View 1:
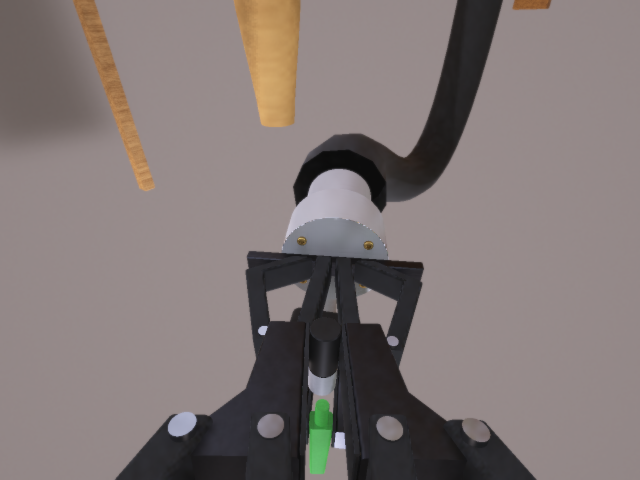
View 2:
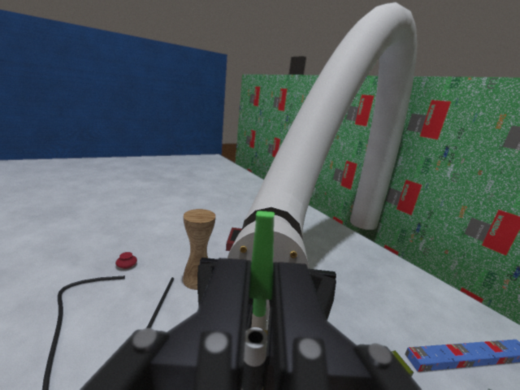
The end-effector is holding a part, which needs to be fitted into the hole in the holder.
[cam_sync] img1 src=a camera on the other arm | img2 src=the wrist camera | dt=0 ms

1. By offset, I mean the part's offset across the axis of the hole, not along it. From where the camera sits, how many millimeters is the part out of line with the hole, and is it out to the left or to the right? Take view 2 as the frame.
1 mm, to the right
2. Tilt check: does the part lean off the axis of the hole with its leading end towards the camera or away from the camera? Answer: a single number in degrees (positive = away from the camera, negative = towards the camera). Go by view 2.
-5
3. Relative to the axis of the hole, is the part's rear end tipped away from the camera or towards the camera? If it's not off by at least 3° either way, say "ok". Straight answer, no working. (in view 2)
away
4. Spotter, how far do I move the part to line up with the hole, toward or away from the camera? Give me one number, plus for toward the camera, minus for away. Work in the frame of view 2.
+2 mm
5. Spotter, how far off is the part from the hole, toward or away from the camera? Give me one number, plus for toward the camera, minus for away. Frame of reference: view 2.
-2 mm
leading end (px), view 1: (322, 405)
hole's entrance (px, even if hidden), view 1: (321, 382)
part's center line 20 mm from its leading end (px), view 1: (319, 442)
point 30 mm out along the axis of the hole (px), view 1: (318, 432)
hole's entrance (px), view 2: (255, 337)
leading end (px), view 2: (259, 312)
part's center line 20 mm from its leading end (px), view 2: (262, 259)
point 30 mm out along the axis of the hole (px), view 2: (260, 264)
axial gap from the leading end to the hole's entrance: 9 mm
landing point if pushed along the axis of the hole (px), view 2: (257, 333)
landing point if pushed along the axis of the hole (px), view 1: (323, 387)
